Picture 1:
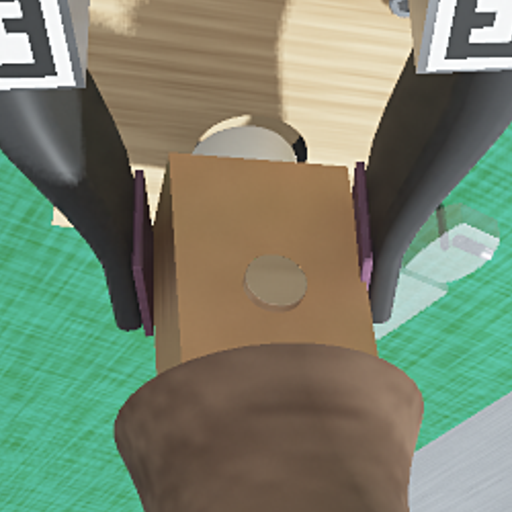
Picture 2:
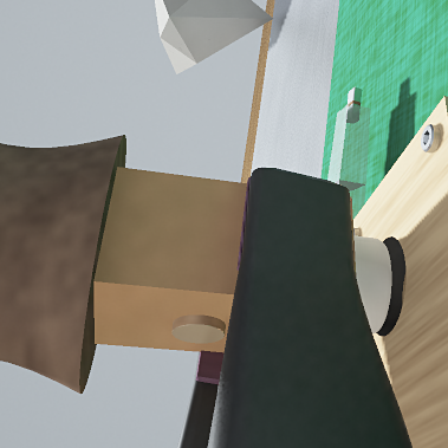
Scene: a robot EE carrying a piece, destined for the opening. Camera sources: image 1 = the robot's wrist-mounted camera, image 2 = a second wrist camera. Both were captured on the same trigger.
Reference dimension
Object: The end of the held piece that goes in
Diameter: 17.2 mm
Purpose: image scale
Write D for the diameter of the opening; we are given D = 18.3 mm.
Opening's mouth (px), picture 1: (250, 157)
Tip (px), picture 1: (241, 163)
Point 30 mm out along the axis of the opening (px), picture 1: (256, 311)
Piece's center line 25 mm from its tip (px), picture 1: (254, 292)
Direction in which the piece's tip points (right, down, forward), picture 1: [-0.05, -0.87, 0.49]
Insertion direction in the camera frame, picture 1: [0.00, -0.88, 0.48]
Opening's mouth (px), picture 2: (385, 285)
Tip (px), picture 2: (375, 286)
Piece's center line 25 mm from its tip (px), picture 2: (240, 272)
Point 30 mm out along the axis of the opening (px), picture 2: (228, 263)
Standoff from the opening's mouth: 2.8 mm
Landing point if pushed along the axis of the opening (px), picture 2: (390, 288)
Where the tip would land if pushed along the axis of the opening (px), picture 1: (240, 149)
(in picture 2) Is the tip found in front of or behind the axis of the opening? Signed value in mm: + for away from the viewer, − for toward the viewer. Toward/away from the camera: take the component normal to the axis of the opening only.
-2.3
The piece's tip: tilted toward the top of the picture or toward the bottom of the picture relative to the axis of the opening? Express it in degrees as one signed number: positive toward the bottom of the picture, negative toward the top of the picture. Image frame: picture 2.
-2
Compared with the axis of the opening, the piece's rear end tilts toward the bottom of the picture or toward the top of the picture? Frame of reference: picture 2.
Down
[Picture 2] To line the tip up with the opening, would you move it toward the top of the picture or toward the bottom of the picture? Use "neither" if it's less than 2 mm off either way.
neither
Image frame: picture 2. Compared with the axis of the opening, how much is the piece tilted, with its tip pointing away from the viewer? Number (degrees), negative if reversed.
-2
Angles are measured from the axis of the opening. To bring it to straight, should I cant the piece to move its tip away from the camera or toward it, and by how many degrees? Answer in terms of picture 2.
Tip away from the camera, 2°
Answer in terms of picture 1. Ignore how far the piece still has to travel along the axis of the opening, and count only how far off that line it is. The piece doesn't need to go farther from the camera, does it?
Yes, it does.
